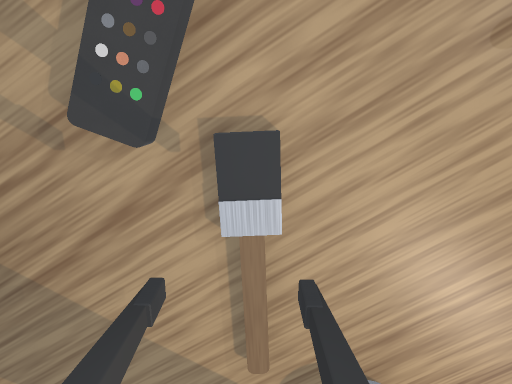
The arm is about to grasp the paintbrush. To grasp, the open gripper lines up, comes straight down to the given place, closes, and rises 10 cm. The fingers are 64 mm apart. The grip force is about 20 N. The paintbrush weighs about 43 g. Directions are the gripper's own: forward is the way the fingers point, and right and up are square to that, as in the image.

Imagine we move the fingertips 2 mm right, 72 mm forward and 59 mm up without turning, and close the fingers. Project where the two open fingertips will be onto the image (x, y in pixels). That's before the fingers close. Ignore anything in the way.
(195, 146) and (290, 147)

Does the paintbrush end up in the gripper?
Yes.

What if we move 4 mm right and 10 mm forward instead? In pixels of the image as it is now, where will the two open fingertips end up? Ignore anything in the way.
(179, 276) and (303, 277)

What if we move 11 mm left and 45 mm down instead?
(151, 361) and (272, 363)
